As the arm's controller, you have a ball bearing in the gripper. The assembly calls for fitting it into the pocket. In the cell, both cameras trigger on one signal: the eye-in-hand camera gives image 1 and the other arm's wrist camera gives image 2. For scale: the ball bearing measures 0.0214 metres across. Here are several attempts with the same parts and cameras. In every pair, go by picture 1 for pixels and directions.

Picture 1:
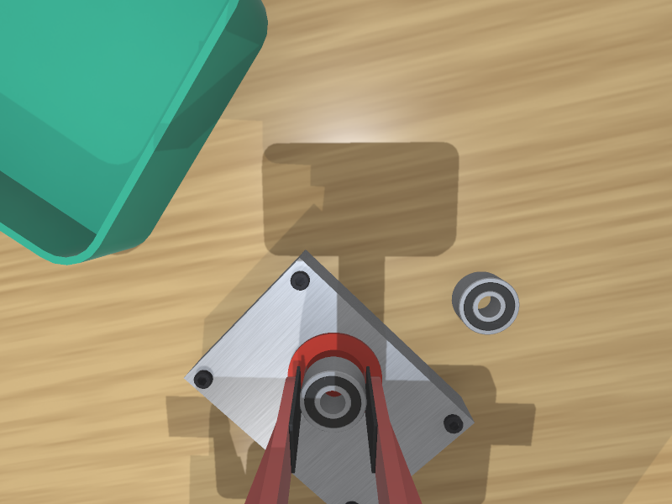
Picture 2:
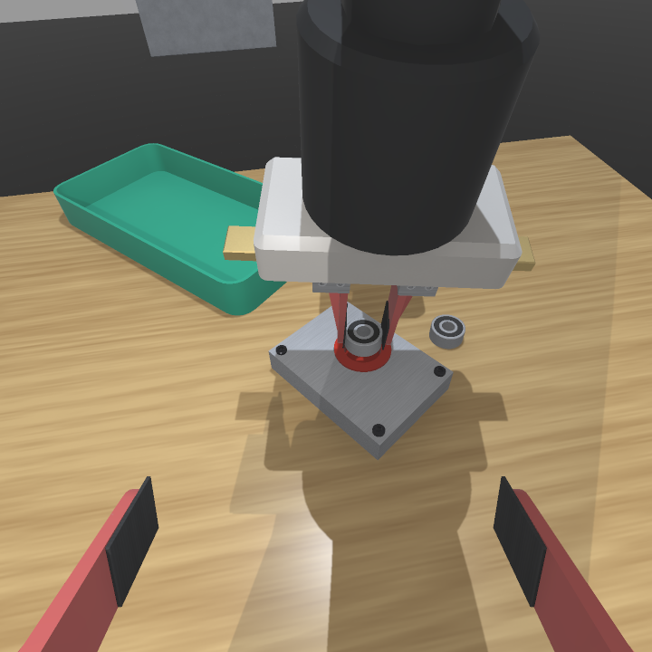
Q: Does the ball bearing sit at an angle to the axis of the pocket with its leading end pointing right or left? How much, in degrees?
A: 0°
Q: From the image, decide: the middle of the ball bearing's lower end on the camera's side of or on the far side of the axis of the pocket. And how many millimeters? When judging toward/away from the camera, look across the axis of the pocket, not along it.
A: Camera's side, 0.1 mm

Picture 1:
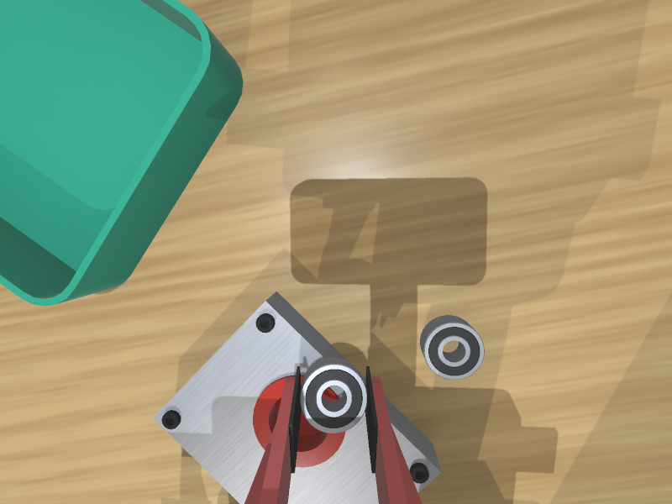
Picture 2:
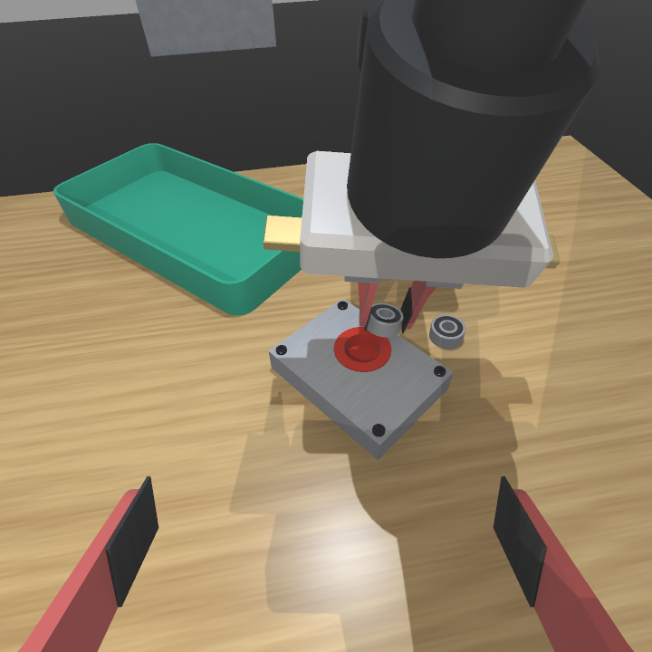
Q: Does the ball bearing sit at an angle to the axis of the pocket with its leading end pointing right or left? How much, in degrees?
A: Left, 6°
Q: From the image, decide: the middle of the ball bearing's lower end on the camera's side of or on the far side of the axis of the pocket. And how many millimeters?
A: Camera's side, 17.0 mm

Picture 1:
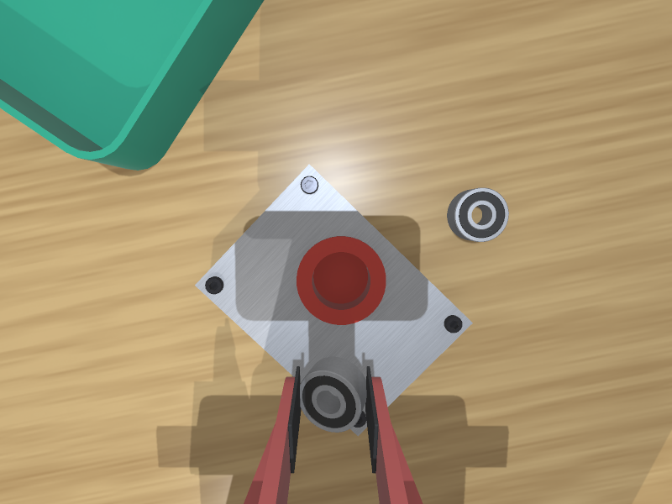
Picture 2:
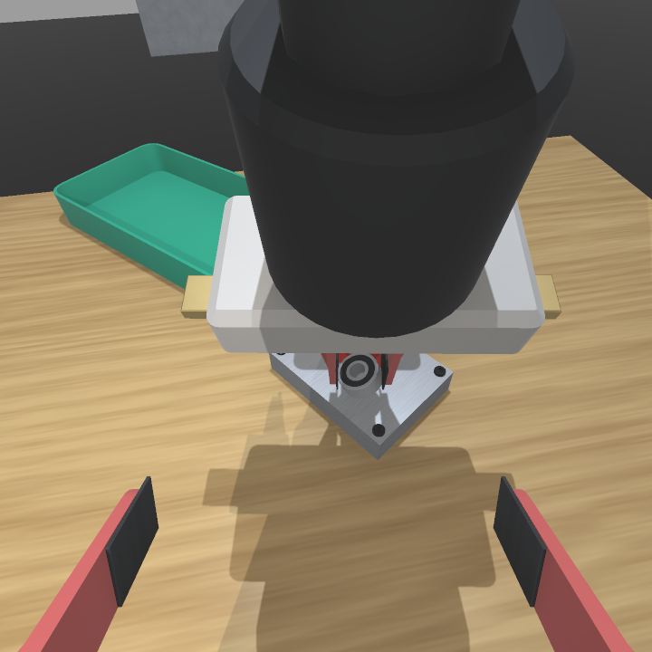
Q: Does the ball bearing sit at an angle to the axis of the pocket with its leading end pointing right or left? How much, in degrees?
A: Right, 19°
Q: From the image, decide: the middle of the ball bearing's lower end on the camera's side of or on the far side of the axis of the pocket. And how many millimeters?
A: Far side, 33.3 mm

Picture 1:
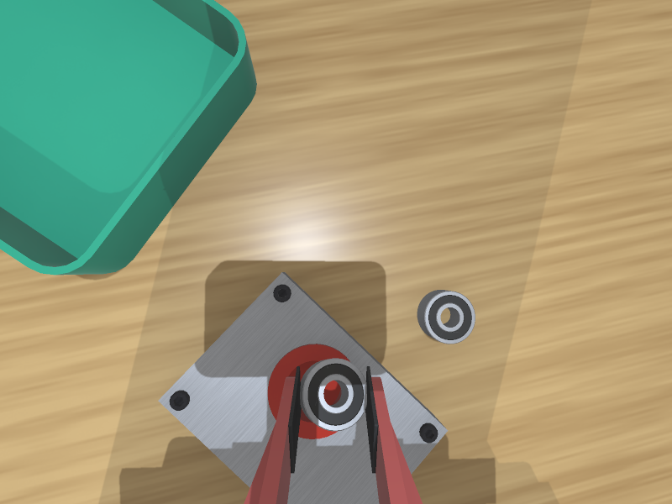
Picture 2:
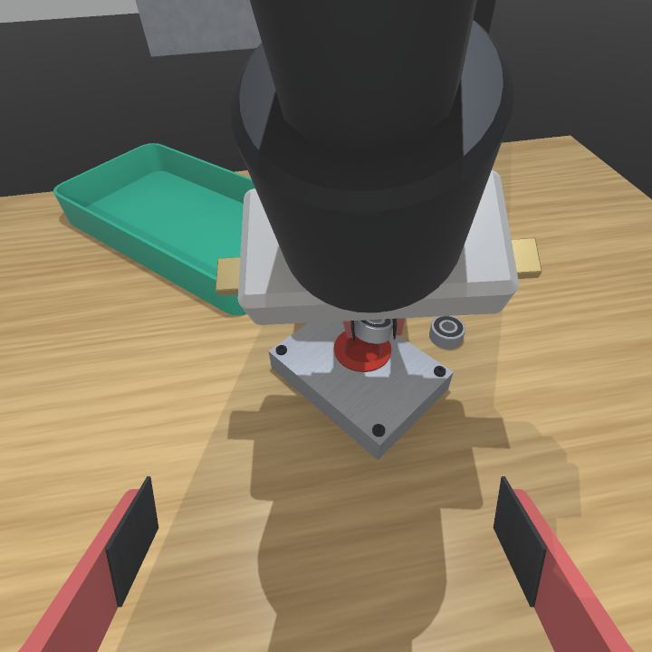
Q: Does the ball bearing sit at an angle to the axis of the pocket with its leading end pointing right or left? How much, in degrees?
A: Left, 10°
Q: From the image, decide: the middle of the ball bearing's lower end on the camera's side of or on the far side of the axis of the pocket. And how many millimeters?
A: Camera's side, 2.0 mm
